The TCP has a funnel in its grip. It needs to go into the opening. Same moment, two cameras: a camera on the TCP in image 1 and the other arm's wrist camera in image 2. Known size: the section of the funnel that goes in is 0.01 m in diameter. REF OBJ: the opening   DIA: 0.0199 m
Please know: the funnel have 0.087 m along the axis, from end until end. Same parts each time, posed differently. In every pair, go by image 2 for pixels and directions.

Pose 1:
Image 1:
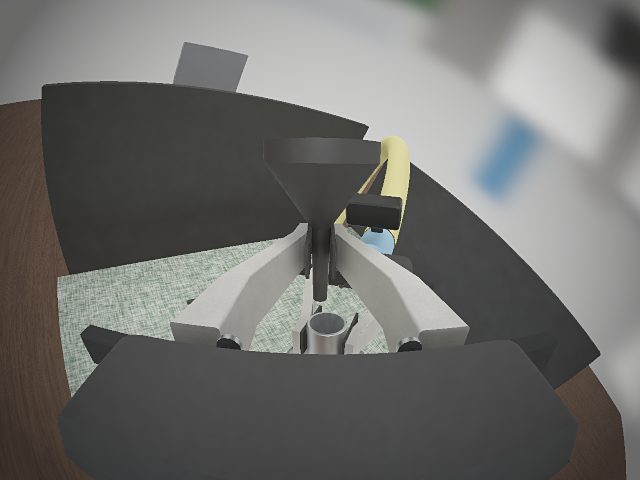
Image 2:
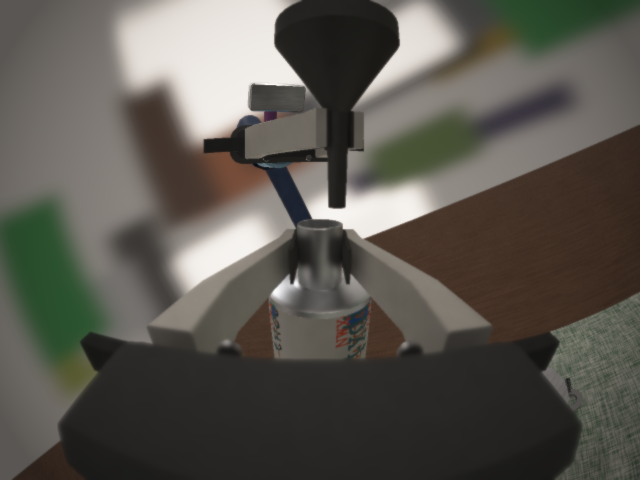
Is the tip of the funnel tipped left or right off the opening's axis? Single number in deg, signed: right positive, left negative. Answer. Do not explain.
0
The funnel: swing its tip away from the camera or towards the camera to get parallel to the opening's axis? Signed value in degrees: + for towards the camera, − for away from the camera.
0
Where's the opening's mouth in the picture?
[320, 223]

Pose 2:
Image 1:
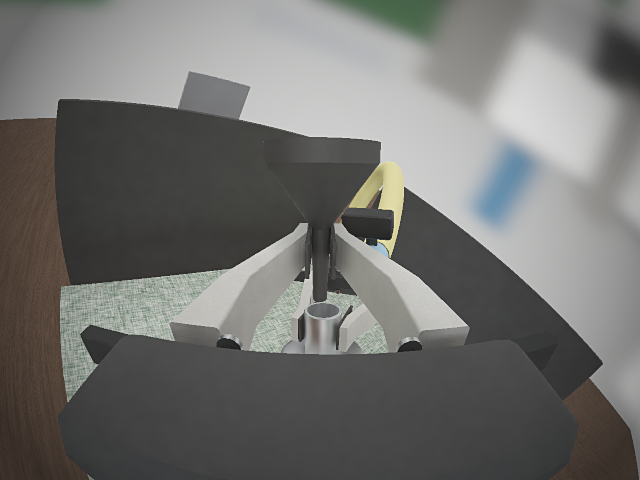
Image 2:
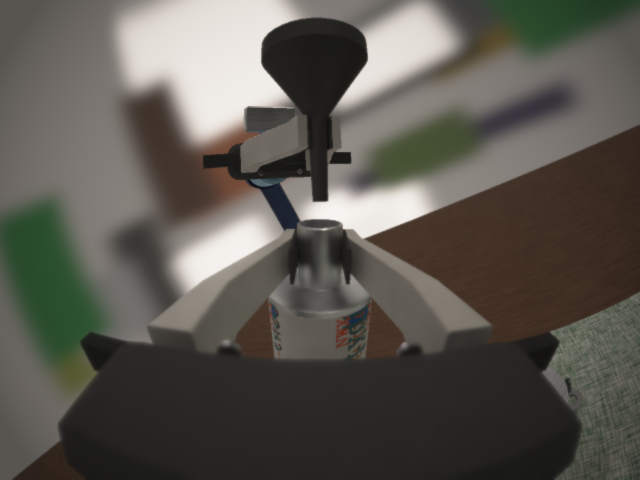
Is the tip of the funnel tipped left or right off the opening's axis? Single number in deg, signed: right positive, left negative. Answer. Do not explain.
2
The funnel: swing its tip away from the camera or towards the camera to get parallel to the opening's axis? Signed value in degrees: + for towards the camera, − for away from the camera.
-6
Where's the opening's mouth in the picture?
[320, 223]

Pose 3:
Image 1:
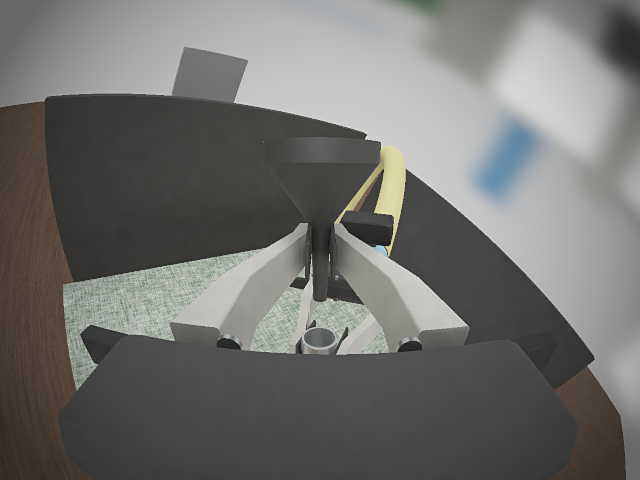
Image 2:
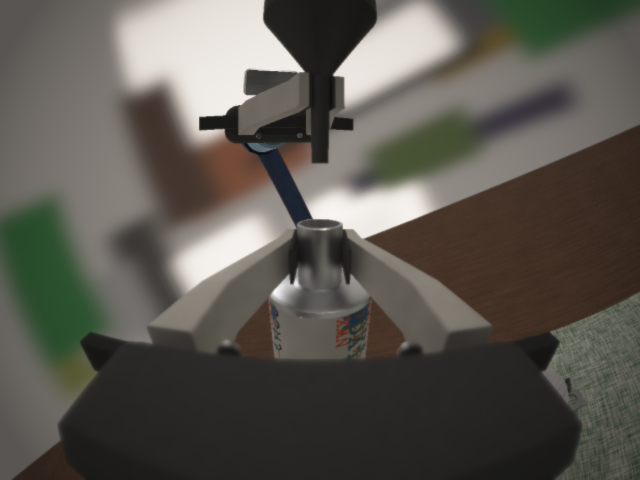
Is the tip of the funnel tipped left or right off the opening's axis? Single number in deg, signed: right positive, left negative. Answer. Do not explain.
0
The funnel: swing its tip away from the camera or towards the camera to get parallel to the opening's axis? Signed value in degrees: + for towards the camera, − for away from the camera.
0
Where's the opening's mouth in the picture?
[320, 223]

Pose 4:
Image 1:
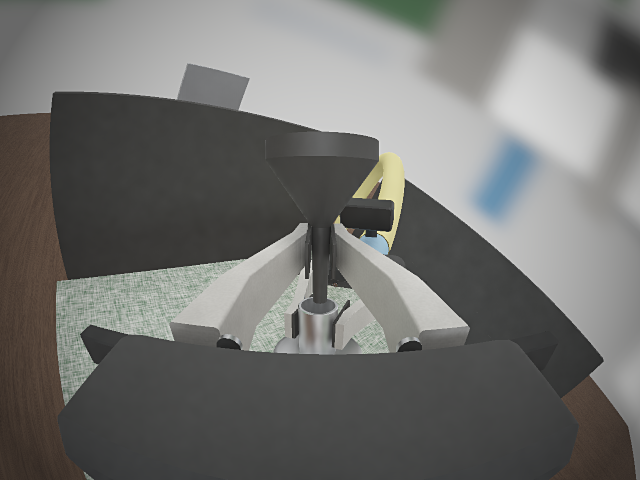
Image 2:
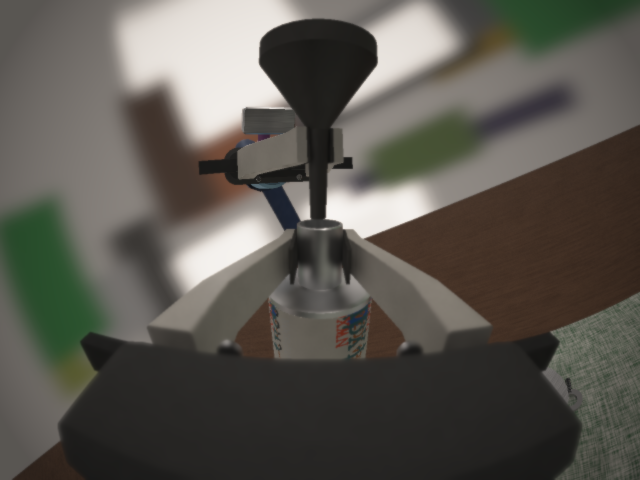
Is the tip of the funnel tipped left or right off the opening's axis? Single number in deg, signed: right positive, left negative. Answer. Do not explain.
0
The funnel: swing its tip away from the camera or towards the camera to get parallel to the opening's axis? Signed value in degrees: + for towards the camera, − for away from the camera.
0
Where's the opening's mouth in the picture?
[320, 223]

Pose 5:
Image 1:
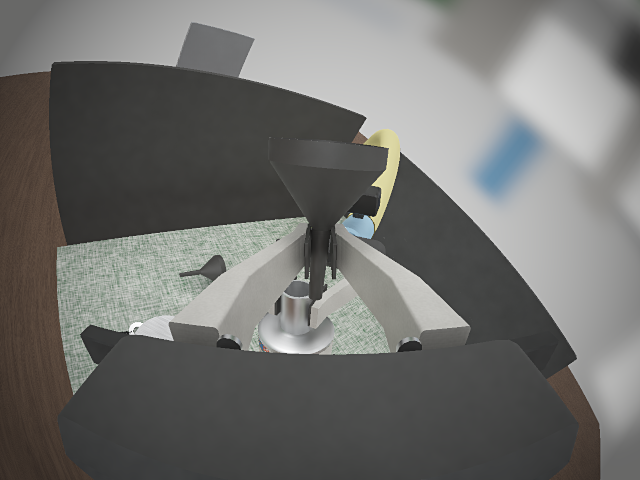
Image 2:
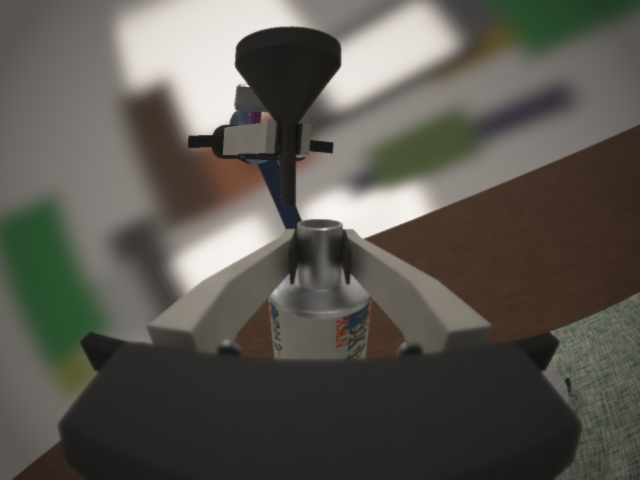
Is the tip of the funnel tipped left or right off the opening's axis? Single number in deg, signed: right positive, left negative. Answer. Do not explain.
0
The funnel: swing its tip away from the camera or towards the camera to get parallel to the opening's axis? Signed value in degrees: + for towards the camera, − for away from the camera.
0
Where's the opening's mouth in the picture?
[320, 223]

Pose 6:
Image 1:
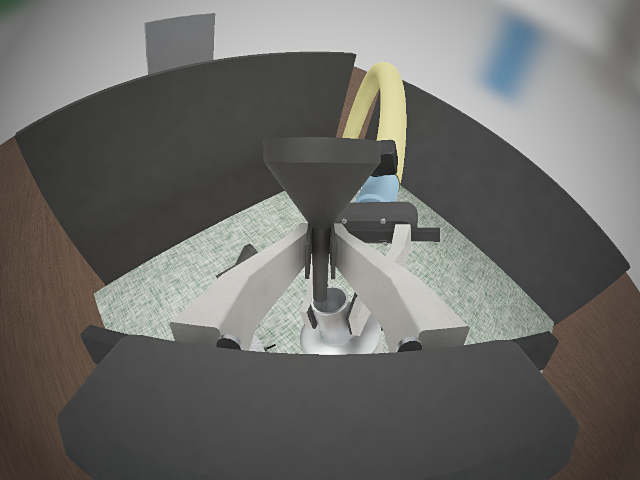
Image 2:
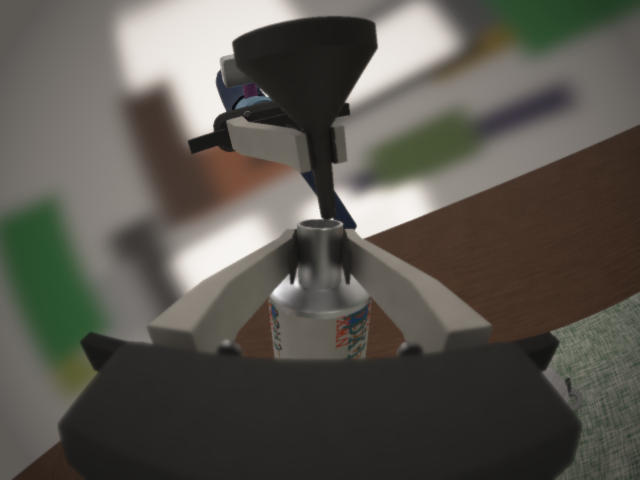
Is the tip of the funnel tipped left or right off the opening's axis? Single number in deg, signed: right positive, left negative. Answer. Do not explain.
7
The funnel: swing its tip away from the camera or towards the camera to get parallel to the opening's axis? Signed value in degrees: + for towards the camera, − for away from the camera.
19
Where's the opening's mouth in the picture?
[320, 223]
